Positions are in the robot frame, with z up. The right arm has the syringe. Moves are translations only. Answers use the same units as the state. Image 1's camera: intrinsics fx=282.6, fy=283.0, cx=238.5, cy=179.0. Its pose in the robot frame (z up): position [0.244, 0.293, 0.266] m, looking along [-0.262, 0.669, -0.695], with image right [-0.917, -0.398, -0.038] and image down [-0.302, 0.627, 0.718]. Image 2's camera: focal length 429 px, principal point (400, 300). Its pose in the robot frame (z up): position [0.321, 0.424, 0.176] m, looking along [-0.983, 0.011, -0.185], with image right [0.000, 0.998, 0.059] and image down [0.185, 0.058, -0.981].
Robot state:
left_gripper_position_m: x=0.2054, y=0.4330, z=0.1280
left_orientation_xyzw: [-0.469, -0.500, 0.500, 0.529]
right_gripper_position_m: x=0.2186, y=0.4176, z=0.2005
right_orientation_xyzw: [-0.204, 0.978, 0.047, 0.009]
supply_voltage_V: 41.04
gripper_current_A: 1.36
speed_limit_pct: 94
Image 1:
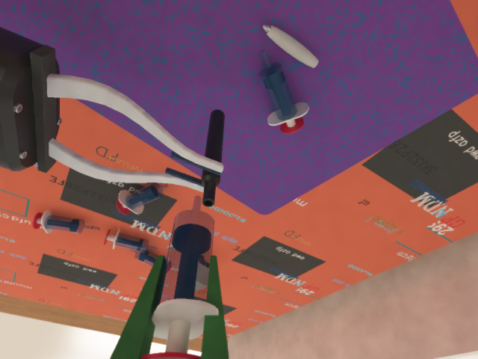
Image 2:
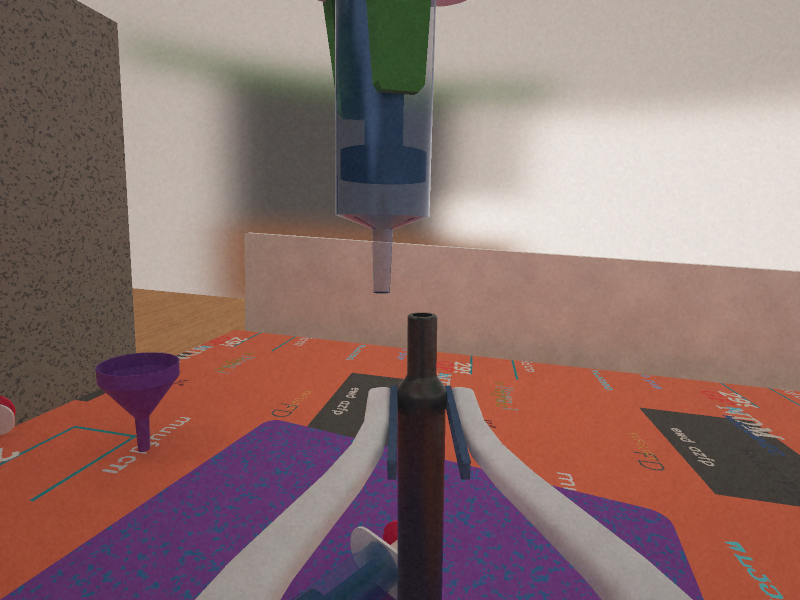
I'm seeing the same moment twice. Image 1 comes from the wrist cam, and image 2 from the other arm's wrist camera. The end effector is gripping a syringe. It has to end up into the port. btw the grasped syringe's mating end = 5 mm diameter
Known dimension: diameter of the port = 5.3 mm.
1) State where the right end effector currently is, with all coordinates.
x=0.2186, y=0.4176, z=0.2005
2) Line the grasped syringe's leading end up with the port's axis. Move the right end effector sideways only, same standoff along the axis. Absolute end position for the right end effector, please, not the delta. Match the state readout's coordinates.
x=0.2092, y=0.4280, z=0.2010
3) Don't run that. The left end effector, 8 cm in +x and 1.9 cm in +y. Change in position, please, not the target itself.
x=0.0800, y=0.0190, z=0.0000
